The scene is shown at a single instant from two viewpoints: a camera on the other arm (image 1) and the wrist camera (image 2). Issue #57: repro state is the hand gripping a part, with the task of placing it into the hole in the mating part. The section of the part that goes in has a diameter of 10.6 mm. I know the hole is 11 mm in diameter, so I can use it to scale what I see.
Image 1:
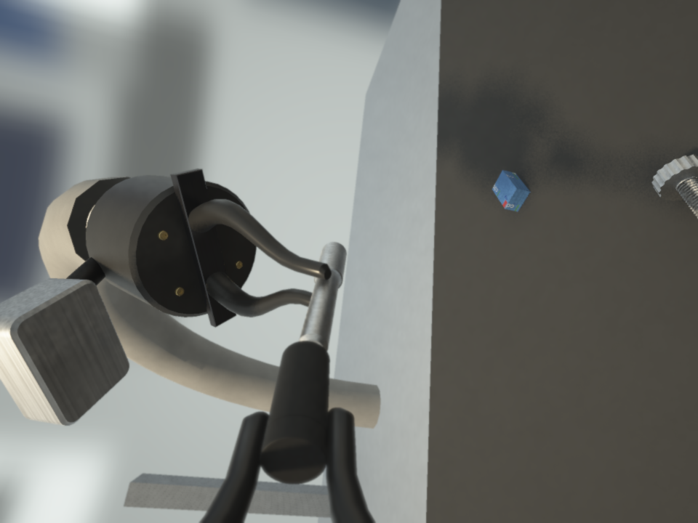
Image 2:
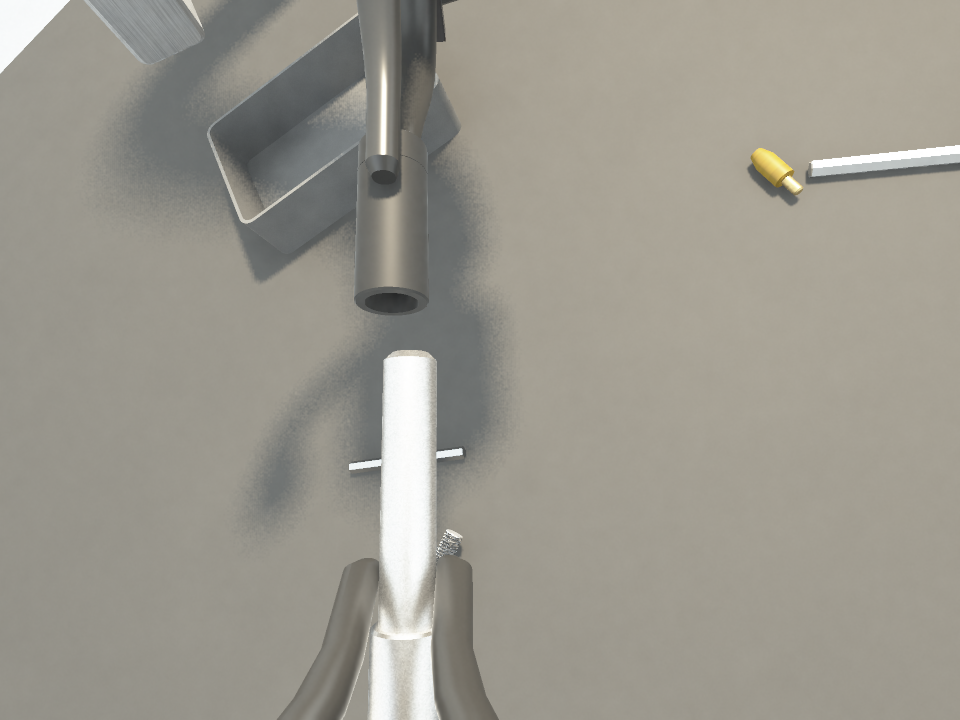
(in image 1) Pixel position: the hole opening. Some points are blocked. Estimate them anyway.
[305, 360]
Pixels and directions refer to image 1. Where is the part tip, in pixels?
[312, 348]
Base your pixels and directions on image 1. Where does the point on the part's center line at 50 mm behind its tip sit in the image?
[328, 280]
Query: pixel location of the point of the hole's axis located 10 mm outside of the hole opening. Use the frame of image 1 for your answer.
[308, 341]
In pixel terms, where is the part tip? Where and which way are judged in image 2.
[410, 353]
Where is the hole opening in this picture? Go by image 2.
[391, 303]
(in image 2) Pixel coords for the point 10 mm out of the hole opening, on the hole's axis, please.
[391, 350]
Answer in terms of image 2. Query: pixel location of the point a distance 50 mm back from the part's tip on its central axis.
[407, 621]
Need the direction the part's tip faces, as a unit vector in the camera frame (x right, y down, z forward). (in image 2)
[-0.01, -0.98, 0.18]
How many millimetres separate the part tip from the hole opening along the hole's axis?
10.5 mm
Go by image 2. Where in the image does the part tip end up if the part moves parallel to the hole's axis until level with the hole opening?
[410, 304]
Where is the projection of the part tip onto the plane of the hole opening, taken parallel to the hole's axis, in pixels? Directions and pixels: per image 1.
[310, 369]
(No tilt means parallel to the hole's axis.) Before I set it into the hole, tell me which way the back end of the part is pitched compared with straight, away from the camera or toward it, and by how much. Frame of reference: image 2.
Away from the camera by 5°
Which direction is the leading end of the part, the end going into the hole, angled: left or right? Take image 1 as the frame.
left
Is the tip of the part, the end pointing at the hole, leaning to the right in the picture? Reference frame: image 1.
No
